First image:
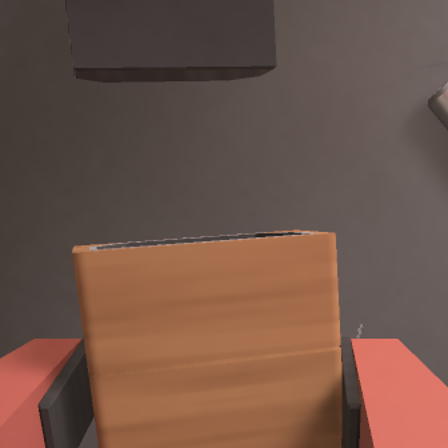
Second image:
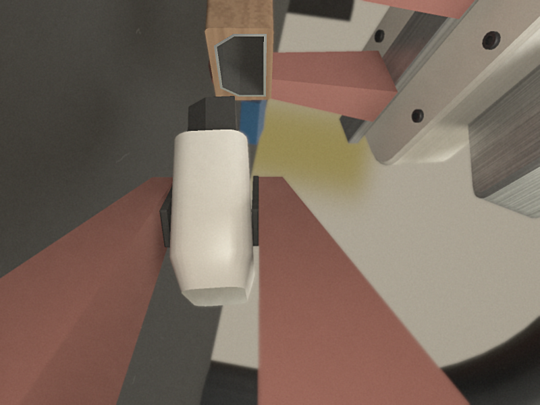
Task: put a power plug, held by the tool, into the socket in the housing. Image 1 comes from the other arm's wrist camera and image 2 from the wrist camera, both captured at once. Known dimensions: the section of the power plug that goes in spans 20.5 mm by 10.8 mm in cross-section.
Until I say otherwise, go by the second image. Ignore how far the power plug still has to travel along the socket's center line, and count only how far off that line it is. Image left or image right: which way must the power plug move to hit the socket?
Image right

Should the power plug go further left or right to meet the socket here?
right
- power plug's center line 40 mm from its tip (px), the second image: (217, 286)
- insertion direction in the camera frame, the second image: [-0.02, -0.92, 0.40]
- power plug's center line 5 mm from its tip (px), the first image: (168, 25)

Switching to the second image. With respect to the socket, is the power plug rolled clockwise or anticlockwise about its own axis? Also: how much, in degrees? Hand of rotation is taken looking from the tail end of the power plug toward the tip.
0.0°

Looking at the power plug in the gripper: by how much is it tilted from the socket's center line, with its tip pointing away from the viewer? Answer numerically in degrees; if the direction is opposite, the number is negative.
0.6
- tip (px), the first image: (172, 76)
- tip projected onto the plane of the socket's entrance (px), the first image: (188, 238)

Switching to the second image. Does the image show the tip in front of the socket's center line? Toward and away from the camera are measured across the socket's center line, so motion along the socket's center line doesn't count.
no

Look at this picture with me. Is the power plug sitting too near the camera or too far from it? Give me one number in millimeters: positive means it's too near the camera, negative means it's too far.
-0.9 mm
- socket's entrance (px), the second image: (241, 68)
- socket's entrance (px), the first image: (199, 239)
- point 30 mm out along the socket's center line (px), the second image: (240, 168)

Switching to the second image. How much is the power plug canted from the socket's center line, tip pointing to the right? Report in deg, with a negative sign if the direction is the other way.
-2.7

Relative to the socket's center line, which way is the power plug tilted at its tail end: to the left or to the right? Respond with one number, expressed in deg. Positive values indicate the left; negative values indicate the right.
-2.7
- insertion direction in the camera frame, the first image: [0.06, 0.96, 0.26]
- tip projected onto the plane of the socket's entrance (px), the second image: (218, 69)
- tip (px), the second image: (215, 123)

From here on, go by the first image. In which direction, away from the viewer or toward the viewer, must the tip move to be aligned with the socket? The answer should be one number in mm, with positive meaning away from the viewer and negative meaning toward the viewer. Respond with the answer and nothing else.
-6.2
